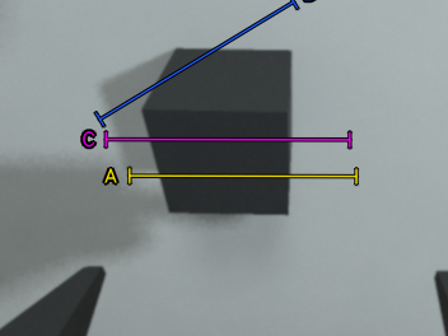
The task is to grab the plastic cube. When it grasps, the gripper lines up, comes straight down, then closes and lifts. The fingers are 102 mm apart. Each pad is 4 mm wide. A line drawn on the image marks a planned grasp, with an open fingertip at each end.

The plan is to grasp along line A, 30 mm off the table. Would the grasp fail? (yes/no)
no
